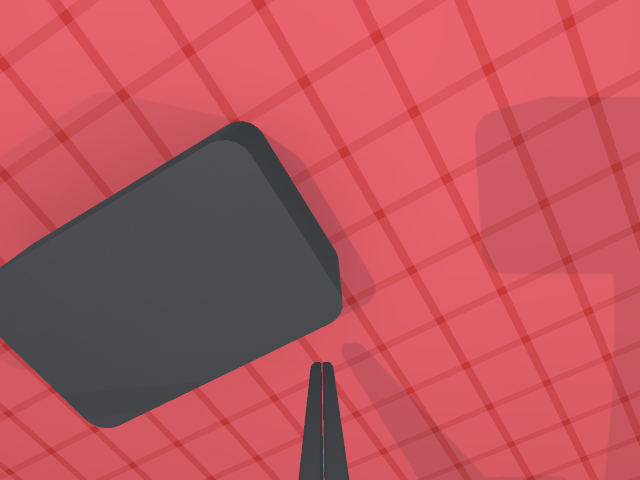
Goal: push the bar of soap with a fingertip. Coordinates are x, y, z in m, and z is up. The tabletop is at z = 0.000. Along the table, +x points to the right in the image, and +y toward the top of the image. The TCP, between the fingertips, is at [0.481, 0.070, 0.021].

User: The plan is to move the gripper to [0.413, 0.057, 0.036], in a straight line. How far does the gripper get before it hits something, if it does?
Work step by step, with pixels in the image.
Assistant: Path of the gripper's tip: [321, 366] to [76, 438]
Height above the table: 0.021 m to 0.036 m
Nothing is in the way.
Answer: All the way

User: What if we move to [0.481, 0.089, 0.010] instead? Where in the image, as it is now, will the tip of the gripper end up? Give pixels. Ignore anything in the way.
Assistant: [321, 290]
